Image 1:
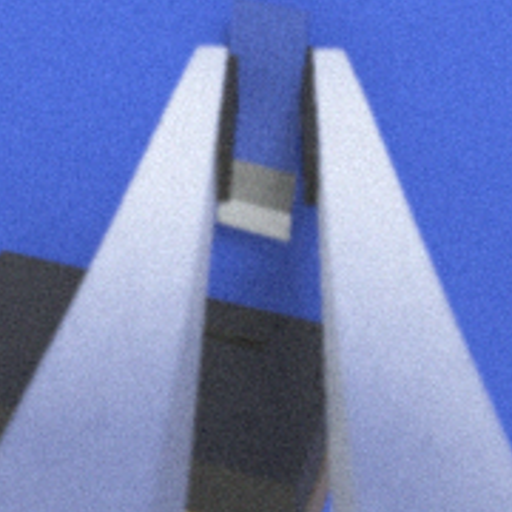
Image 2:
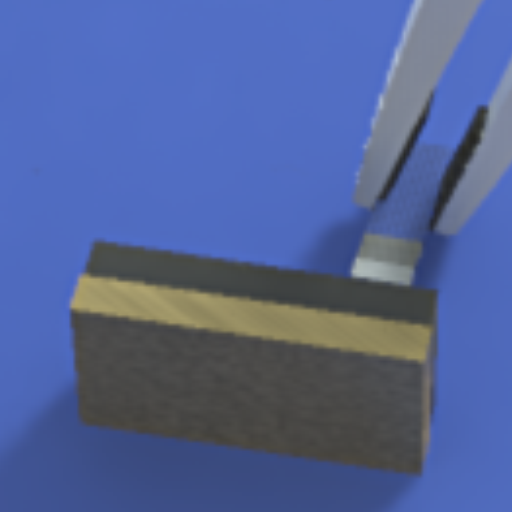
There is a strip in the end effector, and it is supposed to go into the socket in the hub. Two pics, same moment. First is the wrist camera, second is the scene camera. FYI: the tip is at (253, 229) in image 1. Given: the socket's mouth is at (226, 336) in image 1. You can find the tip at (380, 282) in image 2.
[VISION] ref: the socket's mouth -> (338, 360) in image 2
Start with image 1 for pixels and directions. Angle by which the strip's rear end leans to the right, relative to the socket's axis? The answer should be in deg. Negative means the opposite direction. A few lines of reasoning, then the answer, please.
Tip at (253, 229)
30 mm back along its center line: (269, 25)
If it were straight, that would be at (256, 24)
The difference has a component of 13.4 px to the right
At about 7.71 px/mm, that's 13.4 / 7.71 = 1.7 mm
Its rear end leans asin(1.7 / 30) = 3° that way, so its tip points to the left
=> 3
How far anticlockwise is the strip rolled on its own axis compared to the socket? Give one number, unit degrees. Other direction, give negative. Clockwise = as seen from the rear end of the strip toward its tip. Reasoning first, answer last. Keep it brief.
Across its tip, its midline runs from (218, 219) to (289, 239)
Matched to the socket, that would run from (218, 219) to (289, 238)
So it's rolled about 2° clockwise
=> -2
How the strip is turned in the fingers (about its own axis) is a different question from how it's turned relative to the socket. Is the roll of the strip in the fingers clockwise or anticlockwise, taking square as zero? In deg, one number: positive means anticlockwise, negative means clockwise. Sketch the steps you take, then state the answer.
Across its tip, its midline runs from (218, 219) to (289, 239)
Square in the fingers, that would run from (216, 225) to (291, 232)
So it's rolled about 19° clockwise
=> -19
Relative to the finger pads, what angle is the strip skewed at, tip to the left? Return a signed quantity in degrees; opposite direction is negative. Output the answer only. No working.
3
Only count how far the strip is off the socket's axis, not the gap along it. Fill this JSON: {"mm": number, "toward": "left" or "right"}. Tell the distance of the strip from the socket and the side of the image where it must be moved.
{"mm": 3.7, "toward": "left"}
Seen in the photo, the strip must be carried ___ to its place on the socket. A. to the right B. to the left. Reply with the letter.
B
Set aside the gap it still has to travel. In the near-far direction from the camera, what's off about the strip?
It's too near the camera.
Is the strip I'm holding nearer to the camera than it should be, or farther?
It's nearer than it should be.
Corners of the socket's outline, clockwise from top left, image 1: (191, 322), (267, 340), (262, 350), (186, 332)
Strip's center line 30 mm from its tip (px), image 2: (420, 156)
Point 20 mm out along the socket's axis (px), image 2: (360, 270)
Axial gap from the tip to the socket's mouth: 18.1 mm
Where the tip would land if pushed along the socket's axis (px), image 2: (360, 364)
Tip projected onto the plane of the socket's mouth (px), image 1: (252, 342)
